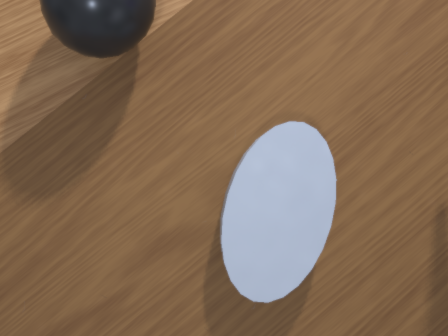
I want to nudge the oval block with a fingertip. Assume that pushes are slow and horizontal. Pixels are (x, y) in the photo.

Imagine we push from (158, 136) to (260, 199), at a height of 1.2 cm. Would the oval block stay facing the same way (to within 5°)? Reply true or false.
true
